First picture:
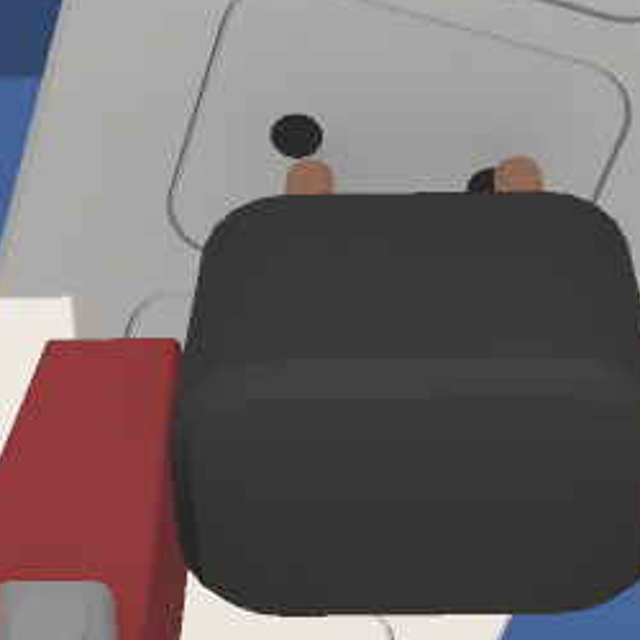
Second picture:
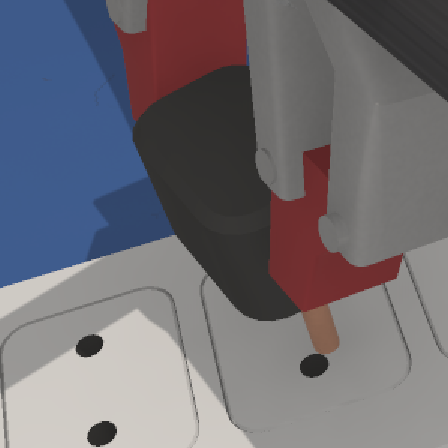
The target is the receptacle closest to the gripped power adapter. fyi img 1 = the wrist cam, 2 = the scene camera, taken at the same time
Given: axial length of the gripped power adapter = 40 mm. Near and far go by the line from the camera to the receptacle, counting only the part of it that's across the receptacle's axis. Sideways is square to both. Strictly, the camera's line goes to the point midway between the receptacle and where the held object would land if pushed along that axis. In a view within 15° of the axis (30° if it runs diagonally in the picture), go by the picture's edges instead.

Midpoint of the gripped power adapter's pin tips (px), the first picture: [413, 174]
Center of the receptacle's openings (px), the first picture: [395, 163]
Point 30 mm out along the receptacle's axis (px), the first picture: [394, 388]
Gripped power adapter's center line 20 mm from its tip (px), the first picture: [416, 317]
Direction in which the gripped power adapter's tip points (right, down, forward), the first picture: [0.00, -0.42, 0.91]
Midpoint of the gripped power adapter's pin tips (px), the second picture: [297, 311]
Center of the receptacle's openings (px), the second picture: [301, 322]
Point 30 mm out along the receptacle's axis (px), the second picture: [256, 199]
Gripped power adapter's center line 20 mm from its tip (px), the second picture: [269, 231]
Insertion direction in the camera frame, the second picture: [0.11, 0.62, 0.78]
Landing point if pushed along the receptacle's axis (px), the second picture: [299, 315]
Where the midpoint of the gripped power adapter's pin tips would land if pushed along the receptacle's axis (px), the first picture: [413, 167]

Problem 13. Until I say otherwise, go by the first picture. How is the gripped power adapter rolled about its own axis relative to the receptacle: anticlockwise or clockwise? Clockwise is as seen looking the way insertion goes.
Anticlockwise

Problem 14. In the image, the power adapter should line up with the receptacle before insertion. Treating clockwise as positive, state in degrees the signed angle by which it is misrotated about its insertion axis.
-19°

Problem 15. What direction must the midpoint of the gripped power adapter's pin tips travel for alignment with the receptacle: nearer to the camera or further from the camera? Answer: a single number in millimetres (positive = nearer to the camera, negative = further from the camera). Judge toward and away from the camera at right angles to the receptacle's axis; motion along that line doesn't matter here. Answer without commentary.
0.5

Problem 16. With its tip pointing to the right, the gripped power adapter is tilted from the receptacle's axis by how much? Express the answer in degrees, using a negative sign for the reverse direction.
0

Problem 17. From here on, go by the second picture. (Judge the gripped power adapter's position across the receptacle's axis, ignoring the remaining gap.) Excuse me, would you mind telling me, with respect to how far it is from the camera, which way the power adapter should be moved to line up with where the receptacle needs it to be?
Nearer the camera
